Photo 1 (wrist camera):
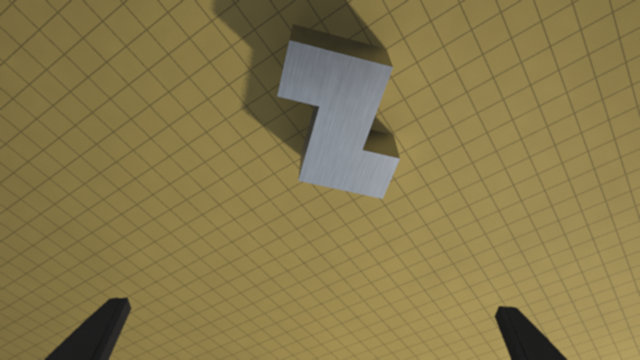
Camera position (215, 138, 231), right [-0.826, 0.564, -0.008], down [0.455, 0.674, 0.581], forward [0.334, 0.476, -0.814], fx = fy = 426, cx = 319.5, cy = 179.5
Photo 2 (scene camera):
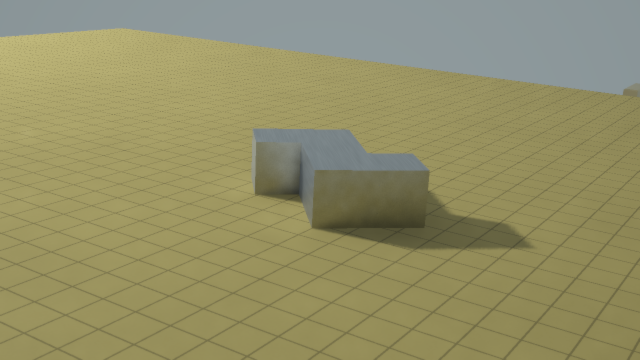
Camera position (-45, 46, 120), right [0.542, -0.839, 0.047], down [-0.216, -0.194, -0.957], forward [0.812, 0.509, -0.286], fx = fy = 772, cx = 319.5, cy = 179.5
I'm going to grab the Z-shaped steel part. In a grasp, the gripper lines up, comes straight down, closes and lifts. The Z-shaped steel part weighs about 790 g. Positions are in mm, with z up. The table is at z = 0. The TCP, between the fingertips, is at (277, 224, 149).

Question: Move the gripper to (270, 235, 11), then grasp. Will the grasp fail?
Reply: No.

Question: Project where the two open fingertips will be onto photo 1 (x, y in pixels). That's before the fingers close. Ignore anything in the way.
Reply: (243, 111) and (436, 116)

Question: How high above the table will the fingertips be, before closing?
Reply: 11 mm

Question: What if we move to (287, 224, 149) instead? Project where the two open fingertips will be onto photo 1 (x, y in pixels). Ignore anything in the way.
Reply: (107, 314) and (463, 321)

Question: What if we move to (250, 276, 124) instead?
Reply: (307, 298) and (590, 304)
